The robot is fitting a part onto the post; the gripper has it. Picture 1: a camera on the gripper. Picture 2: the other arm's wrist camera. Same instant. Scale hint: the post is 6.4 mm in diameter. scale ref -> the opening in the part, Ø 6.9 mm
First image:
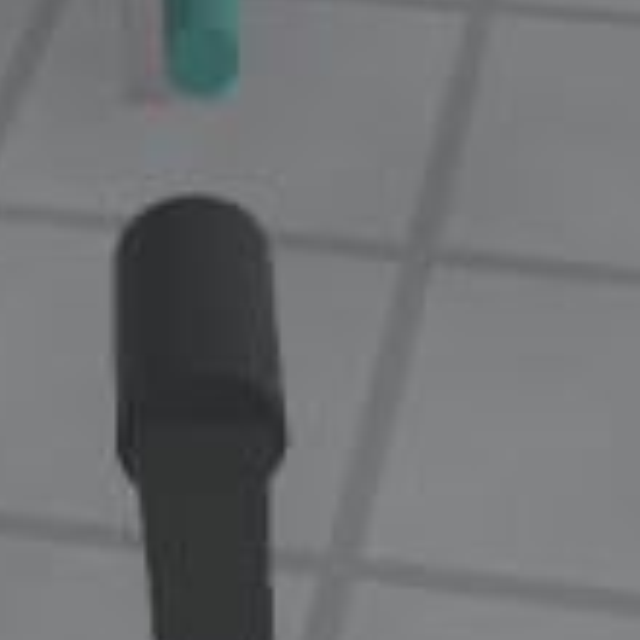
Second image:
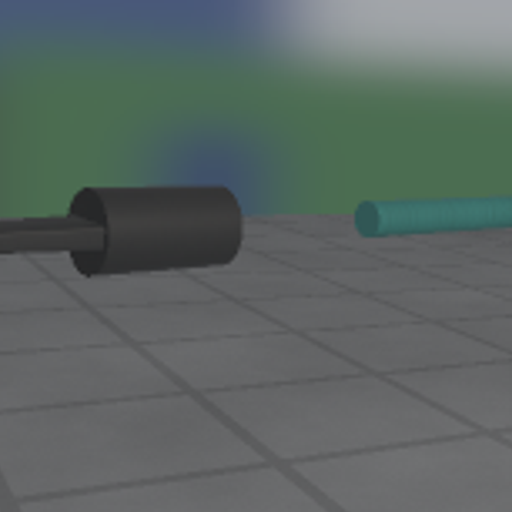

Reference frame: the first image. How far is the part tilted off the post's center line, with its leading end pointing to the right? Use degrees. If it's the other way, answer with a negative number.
0
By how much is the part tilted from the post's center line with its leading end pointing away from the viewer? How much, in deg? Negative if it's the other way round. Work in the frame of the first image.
0
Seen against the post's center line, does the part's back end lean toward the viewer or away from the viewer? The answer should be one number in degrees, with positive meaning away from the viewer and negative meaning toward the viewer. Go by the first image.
0
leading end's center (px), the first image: [191, 262]
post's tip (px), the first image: [202, 61]
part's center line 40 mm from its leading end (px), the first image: [211, 612]
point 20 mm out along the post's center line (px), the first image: [211, 197]
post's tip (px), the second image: [366, 219]
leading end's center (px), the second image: [220, 225]
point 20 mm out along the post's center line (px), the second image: [273, 224]
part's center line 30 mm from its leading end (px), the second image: [30, 235]
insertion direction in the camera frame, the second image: [0.72, -0.01, 0.69]
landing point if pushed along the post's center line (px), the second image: [359, 218]
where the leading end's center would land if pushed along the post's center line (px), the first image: [180, 62]
